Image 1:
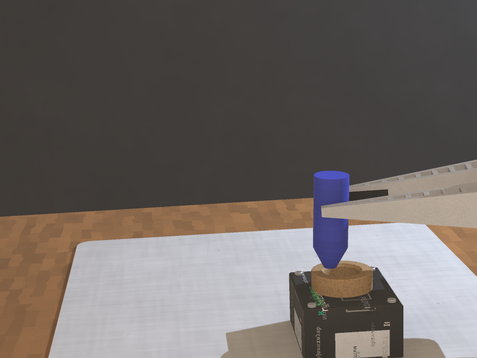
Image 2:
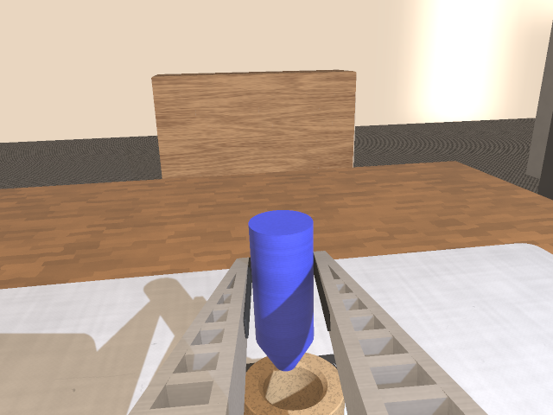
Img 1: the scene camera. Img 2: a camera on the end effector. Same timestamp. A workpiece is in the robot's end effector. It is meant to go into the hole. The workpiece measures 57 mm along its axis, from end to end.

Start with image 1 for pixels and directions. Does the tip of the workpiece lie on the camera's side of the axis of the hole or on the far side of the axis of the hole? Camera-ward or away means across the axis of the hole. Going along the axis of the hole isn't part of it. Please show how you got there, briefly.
Image 1: tip at (330, 266), hole at (341, 269)
Image 2: tip at (285, 363), hole at (292, 383)
Let g be the gap along the axis, d the offset away from image 1's camera, and s the offset to the right in image 1
s ≈ -7.0 mm
In image 1 it looks 1.9 mm out along the axis: 0.95 g + 0.32 d = 1.9
In image 2 it looks -2.6 mm across the axis (right is positive): 1.0 d + 0.01 s = -2.6
Solving: g = 2.9 mm, d = -2.5 mm
=> Camera's side

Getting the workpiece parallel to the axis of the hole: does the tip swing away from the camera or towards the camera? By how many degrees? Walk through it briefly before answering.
If it were straight, the workpiece would be seen about 71° from end-on
It's seen about 70° from end-on
Its top leans 71 - 70 = 1° towards the camera, so its tip points away from the camera
=> Towards, 1°
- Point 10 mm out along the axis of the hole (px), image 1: (341, 253)
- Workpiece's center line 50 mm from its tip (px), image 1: (331, 185)
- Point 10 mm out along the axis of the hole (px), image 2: (292, 360)
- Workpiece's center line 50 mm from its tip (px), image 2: (281, 240)
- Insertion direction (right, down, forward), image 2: [0.02, 0.94, 0.33]
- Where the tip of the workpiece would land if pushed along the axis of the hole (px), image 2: (285, 370)
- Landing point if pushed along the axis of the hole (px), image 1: (330, 271)
